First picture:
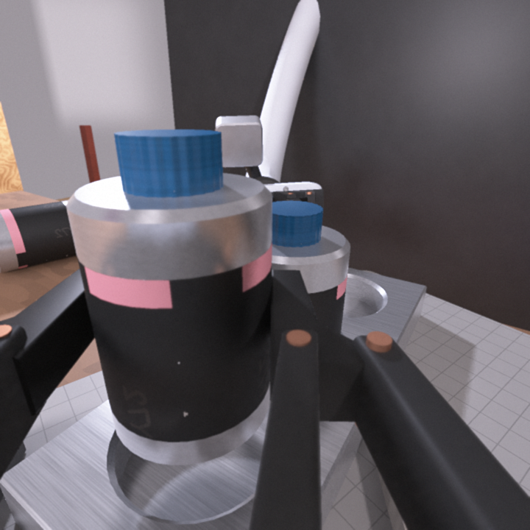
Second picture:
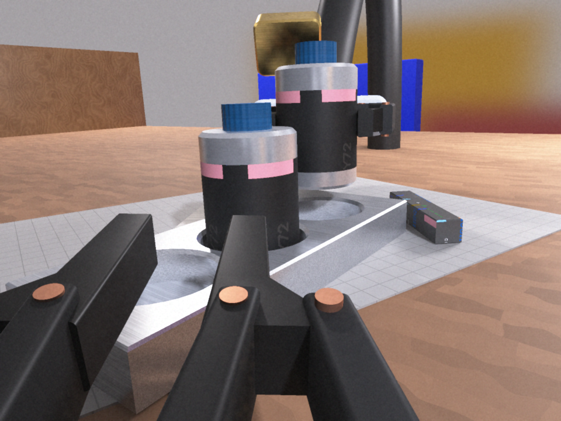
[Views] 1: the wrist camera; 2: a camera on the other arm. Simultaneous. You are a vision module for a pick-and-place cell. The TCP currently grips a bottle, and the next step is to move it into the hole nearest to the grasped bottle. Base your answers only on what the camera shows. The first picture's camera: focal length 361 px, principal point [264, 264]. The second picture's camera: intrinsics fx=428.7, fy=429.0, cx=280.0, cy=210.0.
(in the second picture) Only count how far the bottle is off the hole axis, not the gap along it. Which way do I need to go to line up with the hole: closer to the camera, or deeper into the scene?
Closer to the camera.
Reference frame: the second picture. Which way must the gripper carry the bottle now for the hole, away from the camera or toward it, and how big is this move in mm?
Toward the camera, 1.2 mm.
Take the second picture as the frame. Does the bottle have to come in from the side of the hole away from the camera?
Yes
